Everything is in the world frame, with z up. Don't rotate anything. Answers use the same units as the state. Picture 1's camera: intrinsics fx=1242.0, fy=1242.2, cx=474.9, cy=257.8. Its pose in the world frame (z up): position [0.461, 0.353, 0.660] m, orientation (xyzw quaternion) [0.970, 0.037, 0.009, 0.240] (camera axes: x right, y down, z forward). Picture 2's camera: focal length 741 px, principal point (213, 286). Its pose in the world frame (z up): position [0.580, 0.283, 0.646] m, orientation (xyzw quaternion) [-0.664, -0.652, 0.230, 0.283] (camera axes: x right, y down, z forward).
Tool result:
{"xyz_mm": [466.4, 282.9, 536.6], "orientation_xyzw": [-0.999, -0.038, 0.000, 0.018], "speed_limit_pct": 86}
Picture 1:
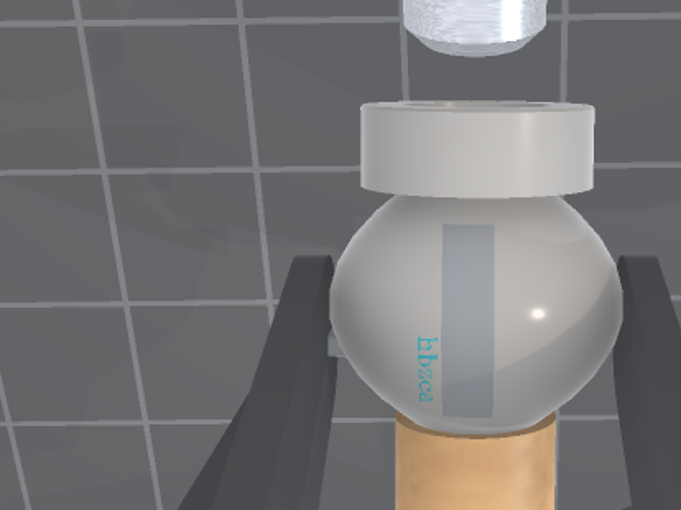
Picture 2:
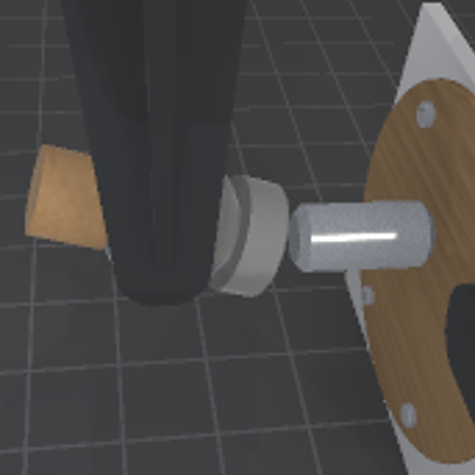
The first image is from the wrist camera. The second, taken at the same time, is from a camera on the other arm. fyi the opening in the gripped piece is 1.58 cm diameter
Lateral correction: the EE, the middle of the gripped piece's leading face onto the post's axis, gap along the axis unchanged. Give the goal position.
[466.1, 282.9, 536.5]

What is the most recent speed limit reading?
86%
